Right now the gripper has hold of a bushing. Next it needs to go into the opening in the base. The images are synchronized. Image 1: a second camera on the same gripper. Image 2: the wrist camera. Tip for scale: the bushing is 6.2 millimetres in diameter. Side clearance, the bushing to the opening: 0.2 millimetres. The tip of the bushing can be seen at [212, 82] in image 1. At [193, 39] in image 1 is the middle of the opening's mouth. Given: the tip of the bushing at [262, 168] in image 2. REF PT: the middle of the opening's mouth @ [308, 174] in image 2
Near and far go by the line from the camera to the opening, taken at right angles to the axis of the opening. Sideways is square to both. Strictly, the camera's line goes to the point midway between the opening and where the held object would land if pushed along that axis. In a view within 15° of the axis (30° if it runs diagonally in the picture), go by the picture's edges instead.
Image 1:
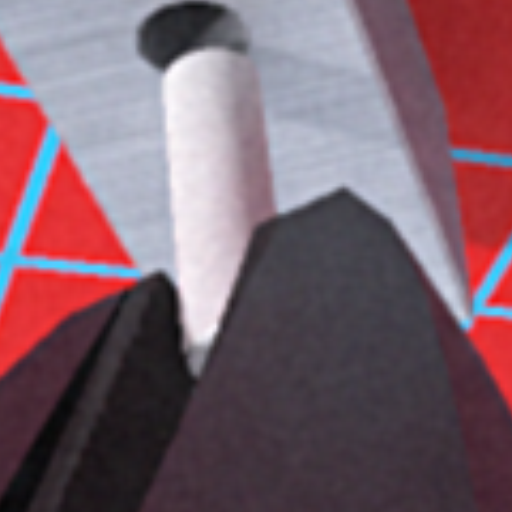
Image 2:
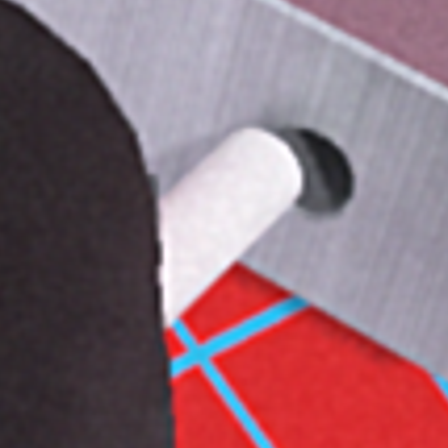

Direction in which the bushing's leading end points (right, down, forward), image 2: [0.41, -0.42, 0.81]
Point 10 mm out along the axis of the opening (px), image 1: [196, 157]
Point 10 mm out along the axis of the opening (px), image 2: [230, 243]
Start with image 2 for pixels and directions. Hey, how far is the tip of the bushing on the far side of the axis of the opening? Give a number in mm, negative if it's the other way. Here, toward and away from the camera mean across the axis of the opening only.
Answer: 1
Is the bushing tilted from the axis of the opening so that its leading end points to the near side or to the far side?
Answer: Near side
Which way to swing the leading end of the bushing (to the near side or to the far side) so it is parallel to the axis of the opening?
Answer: Far side
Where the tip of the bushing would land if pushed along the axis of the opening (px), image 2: [273, 158]
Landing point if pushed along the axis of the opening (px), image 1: [211, 65]
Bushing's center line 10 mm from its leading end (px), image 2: [180, 245]
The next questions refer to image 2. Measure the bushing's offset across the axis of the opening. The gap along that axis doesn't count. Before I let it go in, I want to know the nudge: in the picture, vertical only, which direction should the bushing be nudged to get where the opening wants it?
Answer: Down
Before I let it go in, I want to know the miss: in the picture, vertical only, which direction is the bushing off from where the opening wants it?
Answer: Up
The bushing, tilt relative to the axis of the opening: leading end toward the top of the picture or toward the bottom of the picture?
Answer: Up
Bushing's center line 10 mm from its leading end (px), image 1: [224, 197]
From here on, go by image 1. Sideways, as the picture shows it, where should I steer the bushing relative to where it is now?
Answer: Further left
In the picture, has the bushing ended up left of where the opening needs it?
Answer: No
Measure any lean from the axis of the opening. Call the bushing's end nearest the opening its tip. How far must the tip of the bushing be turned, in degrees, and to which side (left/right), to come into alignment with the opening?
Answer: 3 degrees, right
